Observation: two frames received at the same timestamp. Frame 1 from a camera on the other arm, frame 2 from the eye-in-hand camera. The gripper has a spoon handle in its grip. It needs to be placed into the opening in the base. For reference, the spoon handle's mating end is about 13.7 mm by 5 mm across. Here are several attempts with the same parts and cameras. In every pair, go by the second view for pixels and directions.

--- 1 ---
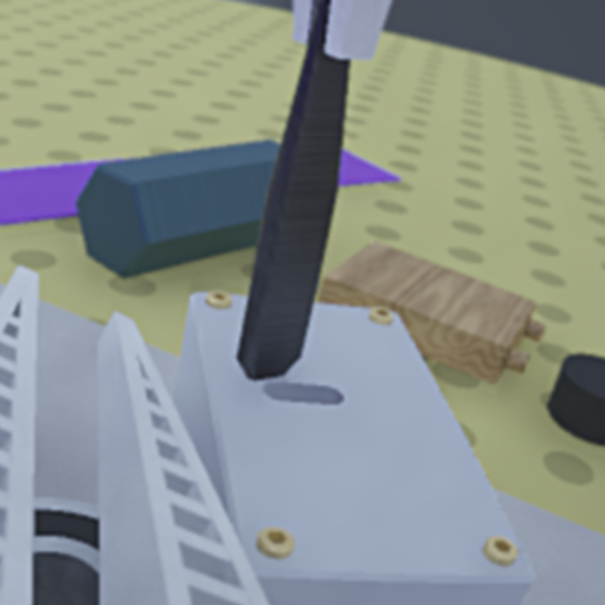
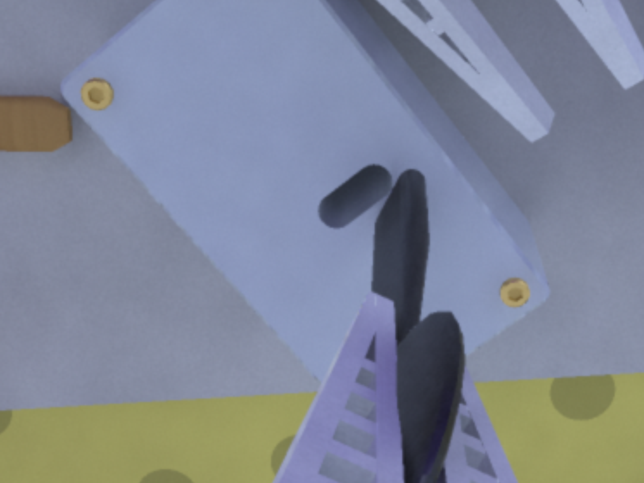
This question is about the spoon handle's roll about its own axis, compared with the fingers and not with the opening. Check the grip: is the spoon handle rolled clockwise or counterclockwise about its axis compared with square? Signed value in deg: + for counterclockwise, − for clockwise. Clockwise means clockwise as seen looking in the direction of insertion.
0
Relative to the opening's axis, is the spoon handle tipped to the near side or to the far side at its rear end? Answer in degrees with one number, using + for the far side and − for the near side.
0
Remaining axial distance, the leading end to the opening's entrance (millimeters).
0.1 mm

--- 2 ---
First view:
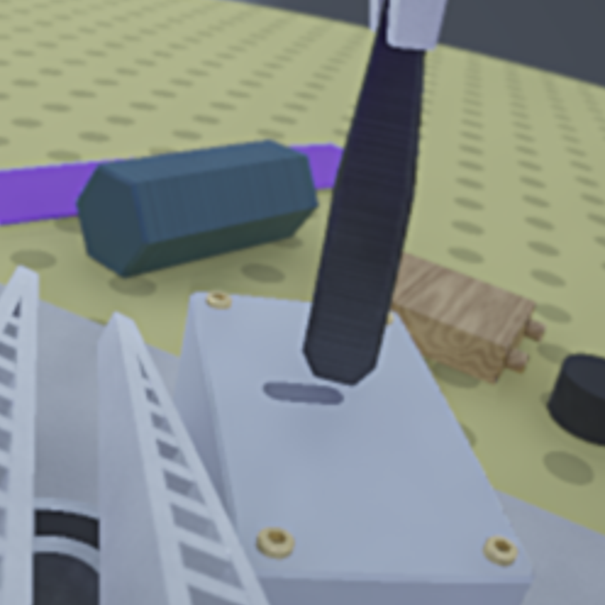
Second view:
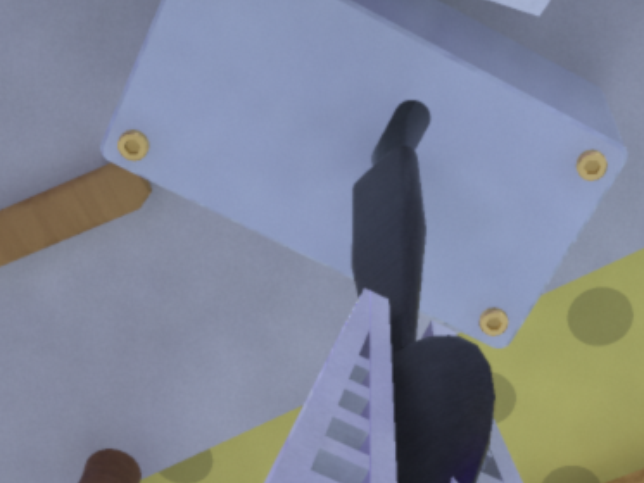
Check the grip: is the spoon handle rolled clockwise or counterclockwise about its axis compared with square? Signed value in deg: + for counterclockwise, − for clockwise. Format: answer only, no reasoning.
-20
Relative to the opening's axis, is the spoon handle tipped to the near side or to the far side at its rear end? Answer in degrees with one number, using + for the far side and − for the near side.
1
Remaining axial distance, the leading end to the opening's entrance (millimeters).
3.8 mm

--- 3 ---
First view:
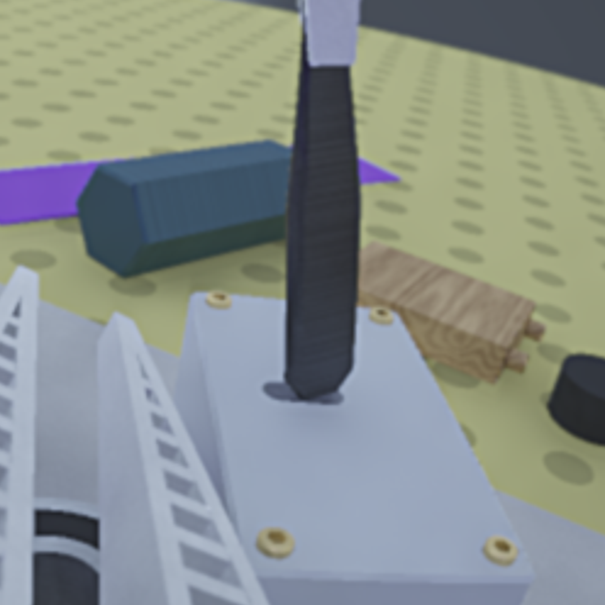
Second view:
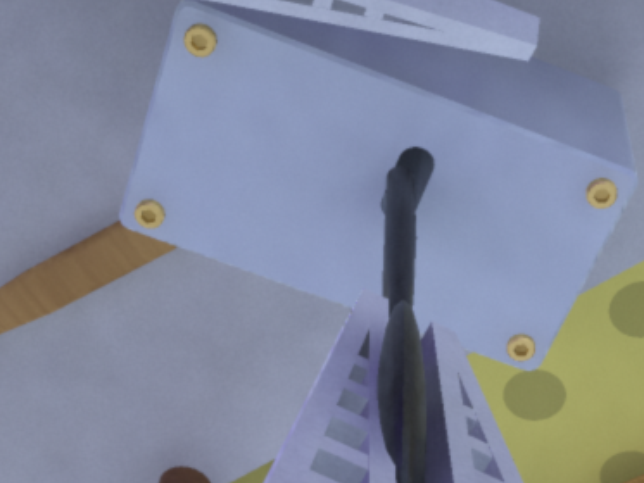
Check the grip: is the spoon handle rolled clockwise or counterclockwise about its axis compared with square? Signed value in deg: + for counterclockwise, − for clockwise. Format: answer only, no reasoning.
25
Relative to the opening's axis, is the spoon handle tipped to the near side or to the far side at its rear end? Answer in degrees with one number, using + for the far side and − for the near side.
-10
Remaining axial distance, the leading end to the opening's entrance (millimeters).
0.8 mm

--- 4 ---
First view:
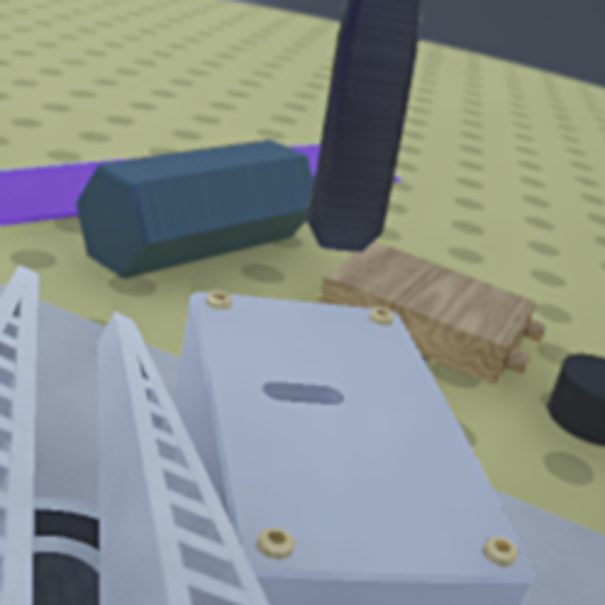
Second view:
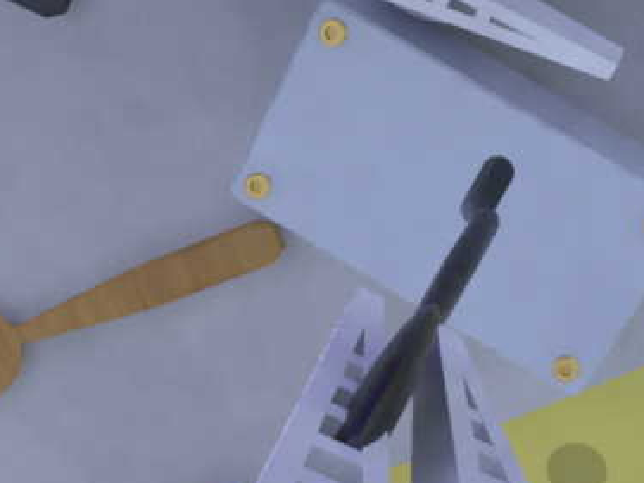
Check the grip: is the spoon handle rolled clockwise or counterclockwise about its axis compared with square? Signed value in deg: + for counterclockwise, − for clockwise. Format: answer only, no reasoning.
0
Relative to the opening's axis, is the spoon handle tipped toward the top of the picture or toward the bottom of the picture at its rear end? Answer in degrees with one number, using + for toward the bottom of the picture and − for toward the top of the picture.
0
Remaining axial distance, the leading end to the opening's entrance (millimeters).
26.7 mm

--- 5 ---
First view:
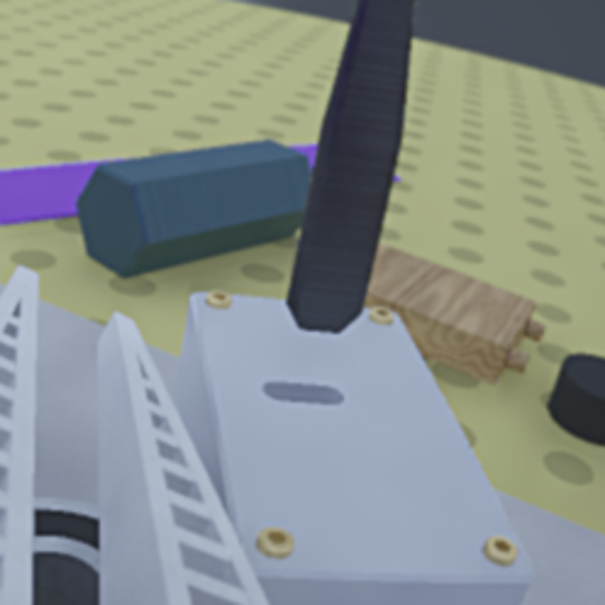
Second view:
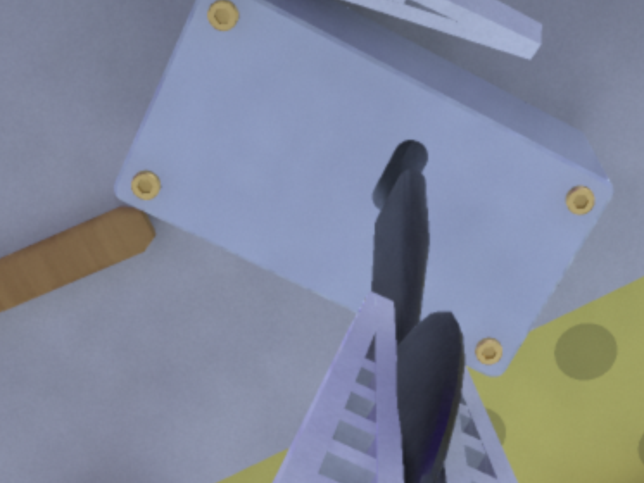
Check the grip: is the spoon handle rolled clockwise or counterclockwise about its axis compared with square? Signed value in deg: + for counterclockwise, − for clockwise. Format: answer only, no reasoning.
0
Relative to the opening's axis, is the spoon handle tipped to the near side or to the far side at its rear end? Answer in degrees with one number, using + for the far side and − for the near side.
0
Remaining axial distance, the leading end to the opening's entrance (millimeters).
13.1 mm
